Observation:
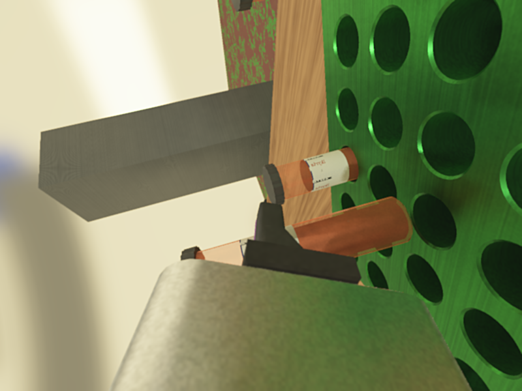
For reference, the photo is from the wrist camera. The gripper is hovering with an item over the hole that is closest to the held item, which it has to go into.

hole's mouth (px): (430, 221)
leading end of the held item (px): (399, 218)
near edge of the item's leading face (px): (409, 214)
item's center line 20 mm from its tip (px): (354, 231)
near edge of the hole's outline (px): (450, 215)
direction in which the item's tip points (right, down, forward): [0.96, -0.27, 0.04]
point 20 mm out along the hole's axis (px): (387, 235)

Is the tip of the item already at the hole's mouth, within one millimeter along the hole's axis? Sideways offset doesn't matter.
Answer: no
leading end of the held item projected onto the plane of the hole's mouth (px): (419, 212)

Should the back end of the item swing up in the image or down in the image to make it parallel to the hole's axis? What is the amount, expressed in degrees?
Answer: 2 deg down

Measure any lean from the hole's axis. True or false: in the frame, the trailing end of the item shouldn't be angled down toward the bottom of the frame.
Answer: False

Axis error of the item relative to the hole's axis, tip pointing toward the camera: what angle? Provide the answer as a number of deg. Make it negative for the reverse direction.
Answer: 6

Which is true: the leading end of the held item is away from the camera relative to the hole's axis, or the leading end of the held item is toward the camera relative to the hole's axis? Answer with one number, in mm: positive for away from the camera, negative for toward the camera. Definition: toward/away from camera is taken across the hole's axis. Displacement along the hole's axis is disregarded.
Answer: 4.4

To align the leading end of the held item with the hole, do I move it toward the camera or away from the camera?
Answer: toward
